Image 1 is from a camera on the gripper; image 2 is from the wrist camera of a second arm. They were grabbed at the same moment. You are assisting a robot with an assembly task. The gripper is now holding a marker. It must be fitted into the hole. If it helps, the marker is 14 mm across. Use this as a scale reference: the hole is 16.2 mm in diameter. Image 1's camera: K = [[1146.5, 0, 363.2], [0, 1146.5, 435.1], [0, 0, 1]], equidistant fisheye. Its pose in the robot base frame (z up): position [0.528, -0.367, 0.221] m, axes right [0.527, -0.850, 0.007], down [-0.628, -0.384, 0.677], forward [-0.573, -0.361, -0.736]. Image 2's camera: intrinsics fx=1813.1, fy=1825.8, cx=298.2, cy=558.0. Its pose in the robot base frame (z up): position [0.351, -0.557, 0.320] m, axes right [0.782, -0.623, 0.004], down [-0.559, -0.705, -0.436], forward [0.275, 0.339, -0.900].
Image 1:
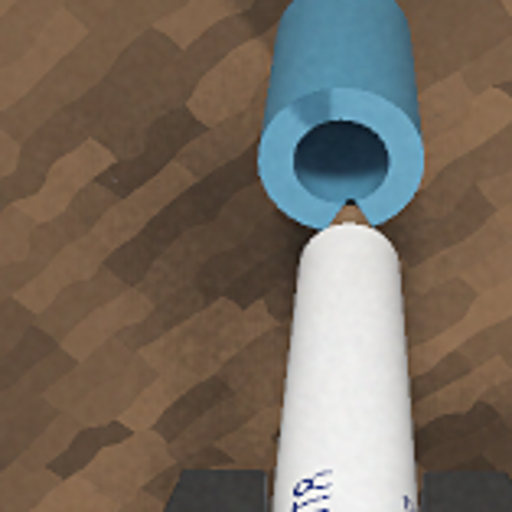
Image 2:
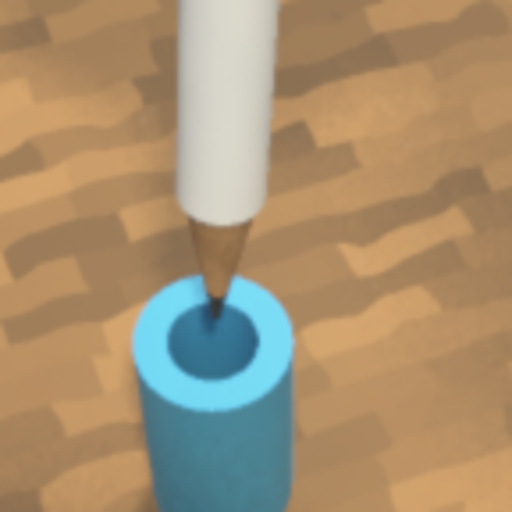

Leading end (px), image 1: (350, 202)
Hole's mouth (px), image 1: (341, 162)
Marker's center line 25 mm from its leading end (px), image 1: (349, 263)
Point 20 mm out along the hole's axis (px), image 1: (339, 225)
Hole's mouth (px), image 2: (212, 341)
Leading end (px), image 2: (216, 316)
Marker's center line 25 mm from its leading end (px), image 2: (220, 205)
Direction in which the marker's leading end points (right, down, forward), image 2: [-0.06, 0.59, 0.81]
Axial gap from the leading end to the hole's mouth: 10.6 mm
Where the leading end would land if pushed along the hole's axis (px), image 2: (218, 351)
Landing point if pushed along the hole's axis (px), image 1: (350, 170)

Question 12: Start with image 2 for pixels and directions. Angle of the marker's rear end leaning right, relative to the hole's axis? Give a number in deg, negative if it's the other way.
4

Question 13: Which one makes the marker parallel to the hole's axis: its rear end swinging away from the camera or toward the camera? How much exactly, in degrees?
10° toward

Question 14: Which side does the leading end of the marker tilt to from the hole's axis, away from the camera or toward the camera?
Toward

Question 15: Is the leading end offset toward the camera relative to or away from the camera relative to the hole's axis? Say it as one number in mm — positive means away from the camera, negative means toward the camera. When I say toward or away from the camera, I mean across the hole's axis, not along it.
-2.0

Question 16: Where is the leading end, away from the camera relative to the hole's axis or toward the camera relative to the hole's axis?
Toward
